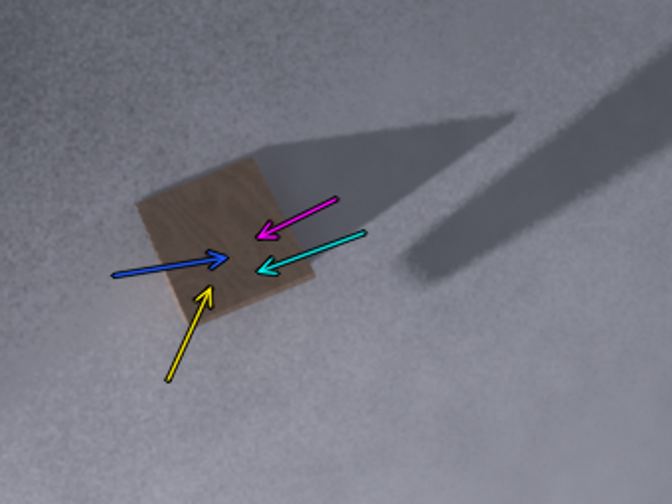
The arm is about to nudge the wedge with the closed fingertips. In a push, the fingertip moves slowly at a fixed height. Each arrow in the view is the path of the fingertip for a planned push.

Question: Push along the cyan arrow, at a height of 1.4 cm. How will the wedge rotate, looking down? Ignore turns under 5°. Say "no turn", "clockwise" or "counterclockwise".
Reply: clockwise
